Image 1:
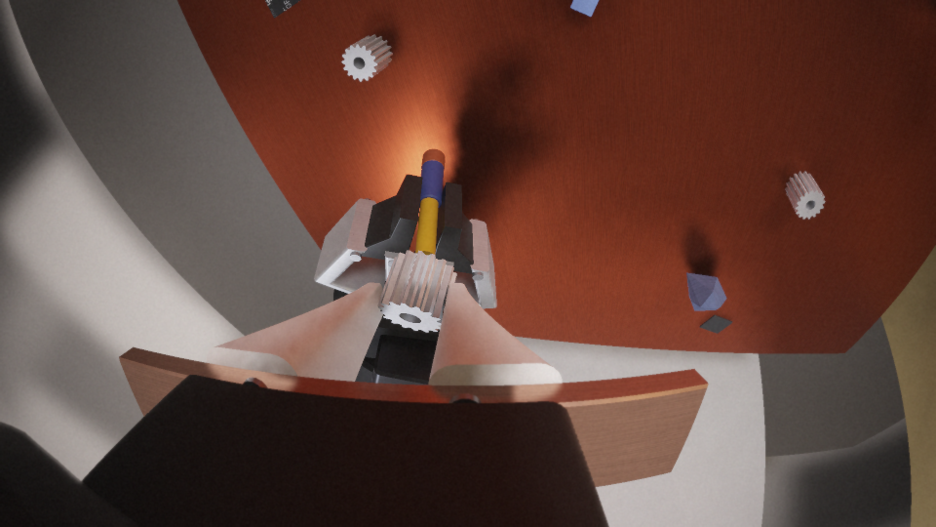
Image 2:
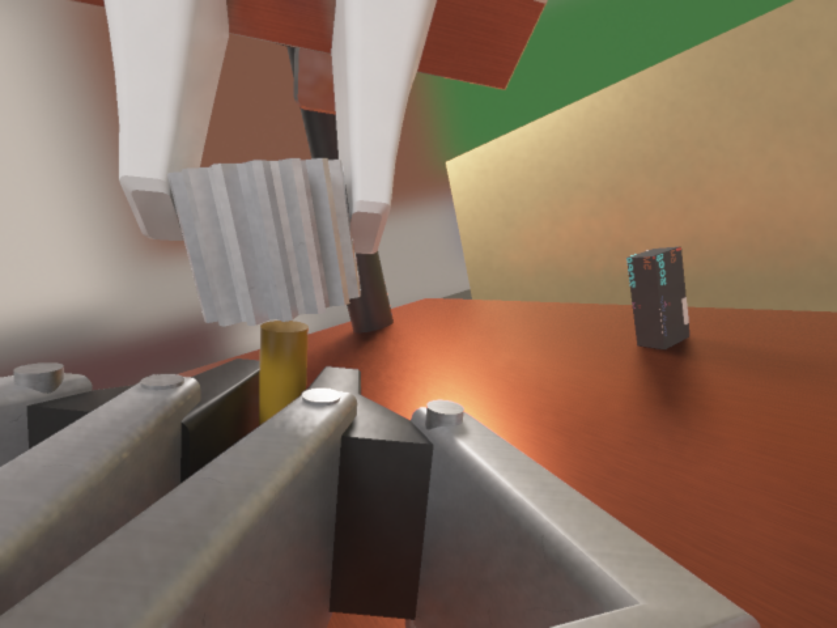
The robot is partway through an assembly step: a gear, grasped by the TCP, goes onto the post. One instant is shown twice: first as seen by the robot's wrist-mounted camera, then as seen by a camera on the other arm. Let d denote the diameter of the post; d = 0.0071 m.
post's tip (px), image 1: (425, 256)
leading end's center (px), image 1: (425, 268)
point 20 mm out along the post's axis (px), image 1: (421, 309)
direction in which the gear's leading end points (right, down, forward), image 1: [0.20, -0.84, 0.51]
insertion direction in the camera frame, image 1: [0.00, -0.85, 0.52]
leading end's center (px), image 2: (286, 302)
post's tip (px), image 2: (284, 326)
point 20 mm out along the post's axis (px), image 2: (287, 191)
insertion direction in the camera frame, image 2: [-0.09, 0.97, 0.22]
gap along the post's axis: 0.004 m
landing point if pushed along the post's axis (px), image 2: (285, 328)
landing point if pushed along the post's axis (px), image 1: (425, 258)

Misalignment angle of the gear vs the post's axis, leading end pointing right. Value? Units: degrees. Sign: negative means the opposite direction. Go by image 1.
11

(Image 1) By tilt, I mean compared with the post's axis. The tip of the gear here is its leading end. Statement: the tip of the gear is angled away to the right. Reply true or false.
true

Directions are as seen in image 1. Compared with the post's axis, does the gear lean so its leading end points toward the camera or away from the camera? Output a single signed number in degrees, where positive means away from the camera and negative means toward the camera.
-2

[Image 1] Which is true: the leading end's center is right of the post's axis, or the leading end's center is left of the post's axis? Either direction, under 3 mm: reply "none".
none

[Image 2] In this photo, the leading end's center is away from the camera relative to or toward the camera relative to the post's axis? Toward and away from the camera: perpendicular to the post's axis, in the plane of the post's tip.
toward

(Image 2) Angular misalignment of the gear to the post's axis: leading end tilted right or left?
right

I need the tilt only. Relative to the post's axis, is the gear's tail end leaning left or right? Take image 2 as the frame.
left
